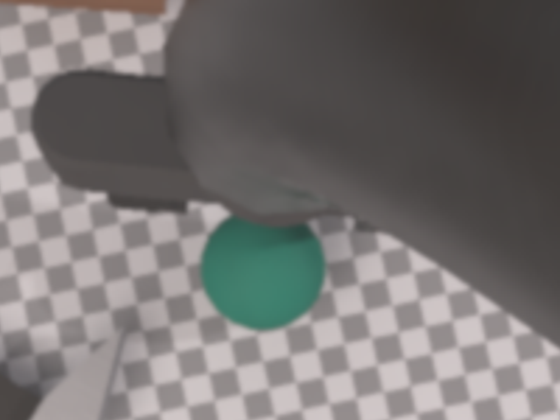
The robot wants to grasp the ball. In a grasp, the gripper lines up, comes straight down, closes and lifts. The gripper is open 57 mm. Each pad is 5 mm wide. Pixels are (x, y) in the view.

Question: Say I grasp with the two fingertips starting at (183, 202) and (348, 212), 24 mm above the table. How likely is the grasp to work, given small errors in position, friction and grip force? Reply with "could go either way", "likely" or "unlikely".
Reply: unlikely
